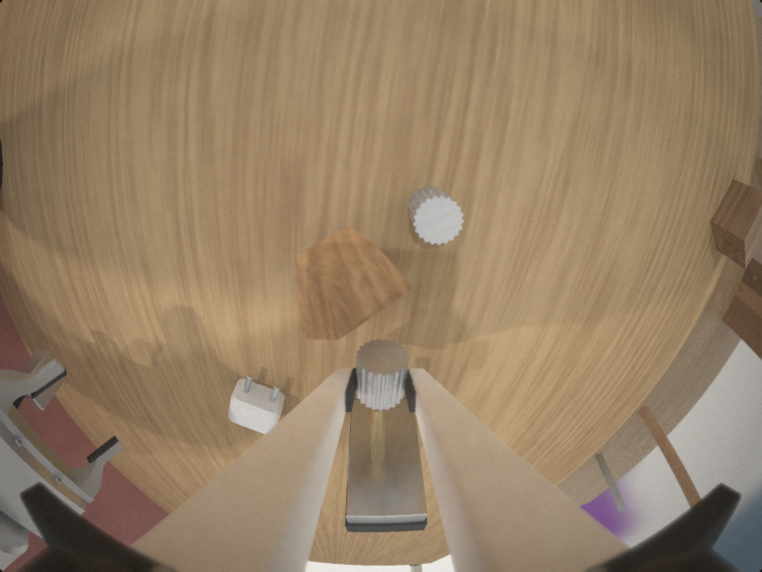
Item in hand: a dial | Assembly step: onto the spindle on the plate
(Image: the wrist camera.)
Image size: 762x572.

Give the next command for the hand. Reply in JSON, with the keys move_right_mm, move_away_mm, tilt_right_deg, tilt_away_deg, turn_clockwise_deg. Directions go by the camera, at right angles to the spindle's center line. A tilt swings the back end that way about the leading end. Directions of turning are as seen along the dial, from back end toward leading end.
{"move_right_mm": -1.3, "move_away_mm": 0.2, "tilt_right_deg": -3, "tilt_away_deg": 1, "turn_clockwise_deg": 0}
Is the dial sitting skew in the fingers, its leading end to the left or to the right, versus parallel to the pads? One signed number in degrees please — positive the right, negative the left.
-3
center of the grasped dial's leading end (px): x=379, y=391
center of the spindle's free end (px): x=377, y=405
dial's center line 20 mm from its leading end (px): x=382, y=359
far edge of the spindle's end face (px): x=377, y=399
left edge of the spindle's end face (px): x=368, y=405
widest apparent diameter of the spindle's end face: 16 px
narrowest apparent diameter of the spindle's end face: 13 px
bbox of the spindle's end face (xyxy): [368, 399, 385, 411]
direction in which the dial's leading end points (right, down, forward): [-0.05, 0.86, 0.51]
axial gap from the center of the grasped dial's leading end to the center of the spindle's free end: 10 mm
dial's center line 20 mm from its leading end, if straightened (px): x=379, y=358
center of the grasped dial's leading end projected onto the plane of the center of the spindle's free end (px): x=379, y=405
